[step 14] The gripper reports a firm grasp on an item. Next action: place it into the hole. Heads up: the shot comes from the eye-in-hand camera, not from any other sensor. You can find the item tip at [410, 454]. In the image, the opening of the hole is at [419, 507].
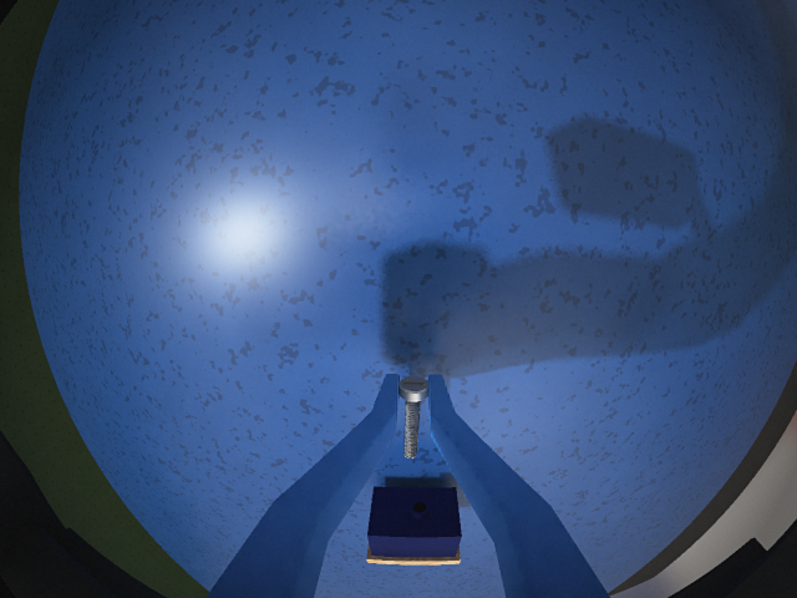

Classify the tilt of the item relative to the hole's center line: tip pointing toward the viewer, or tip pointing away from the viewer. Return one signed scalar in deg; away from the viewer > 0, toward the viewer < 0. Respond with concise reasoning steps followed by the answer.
If it were straight, the item would be seen about 43° from end-on
It's seen about 43° from end-on
Its tail end leans 43 - 43 = 0°
So: 0
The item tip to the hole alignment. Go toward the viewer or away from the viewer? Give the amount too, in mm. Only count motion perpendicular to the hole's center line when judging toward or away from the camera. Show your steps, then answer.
Tip at [410, 454], hole at [419, 507]
Gap along the axis ≈ 37.1 mm
Pushed straight in, it lands at [409, 499]
Its miss has a component of 7.3 px away from the viewer
Scale that way ≈ 1.52 px/mm
Offset = 7.3 / 1.52 = 4.8 mm
So: Toward, 4.8 mm
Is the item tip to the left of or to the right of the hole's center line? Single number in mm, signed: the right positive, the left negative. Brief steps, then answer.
Tip at [410, 454], hole at [419, 507]
Gap along the axis ≈ 37.1 mm
Pushed straight in, it lands at [409, 499]
Its miss has a component of 10.5 px to the left
Scale that way ≈ 1.96 px/mm
Offset = 10.5 / 1.96 = 5.4 mm
So: -5.4
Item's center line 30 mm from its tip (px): [413, 402]
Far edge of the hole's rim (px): [419, 502]
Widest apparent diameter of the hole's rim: 13 px
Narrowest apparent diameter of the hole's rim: 10 px
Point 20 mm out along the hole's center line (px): [421, 485]
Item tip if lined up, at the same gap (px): [422, 462]
